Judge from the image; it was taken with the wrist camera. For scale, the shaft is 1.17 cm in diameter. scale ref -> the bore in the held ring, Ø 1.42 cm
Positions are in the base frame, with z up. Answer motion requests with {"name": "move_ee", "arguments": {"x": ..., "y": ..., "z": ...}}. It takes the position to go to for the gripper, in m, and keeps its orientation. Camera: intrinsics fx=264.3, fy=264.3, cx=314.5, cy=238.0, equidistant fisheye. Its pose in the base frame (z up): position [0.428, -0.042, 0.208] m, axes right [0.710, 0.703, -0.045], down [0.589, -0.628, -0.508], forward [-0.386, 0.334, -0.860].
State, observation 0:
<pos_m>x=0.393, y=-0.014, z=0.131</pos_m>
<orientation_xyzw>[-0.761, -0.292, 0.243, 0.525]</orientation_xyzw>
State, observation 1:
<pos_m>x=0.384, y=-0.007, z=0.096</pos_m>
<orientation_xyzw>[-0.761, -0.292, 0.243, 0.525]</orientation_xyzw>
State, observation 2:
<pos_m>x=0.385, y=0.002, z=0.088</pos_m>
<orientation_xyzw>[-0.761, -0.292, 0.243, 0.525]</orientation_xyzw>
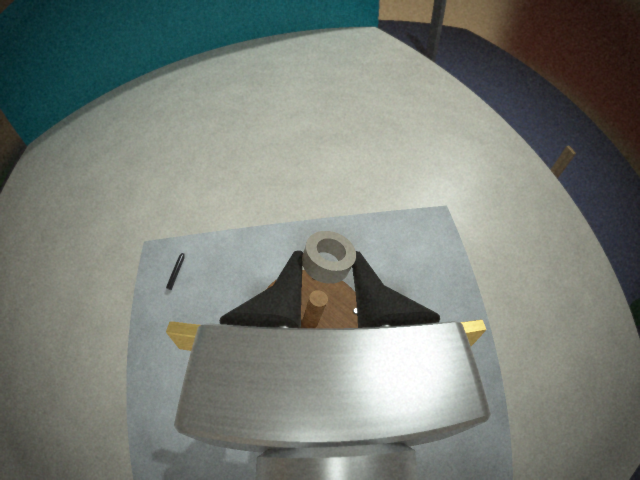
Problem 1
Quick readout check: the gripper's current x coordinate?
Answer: 0.385
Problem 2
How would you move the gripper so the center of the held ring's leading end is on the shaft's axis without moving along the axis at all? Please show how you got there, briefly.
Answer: Now at x=0.385, y=0.002, z=0.088
Move by x=0.000, y=0.004, z=-0.001
x: 0.385 + 0.000 = 0.385
y: 0.002 + 0.004 = 0.006
z: 0.088 - 0.001 = 0.087
Final answer: {"name": "move_ee", "arguments": {"x": 0.385, "y": 0.006, "z": 0.087}}
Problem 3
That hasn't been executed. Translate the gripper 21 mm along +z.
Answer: {"name": "move_ee", "arguments": {"x": 0.385, "y": 0.002, "z": 0.109}}
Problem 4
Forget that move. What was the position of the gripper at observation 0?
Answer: x=0.393, y=-0.014, z=0.131
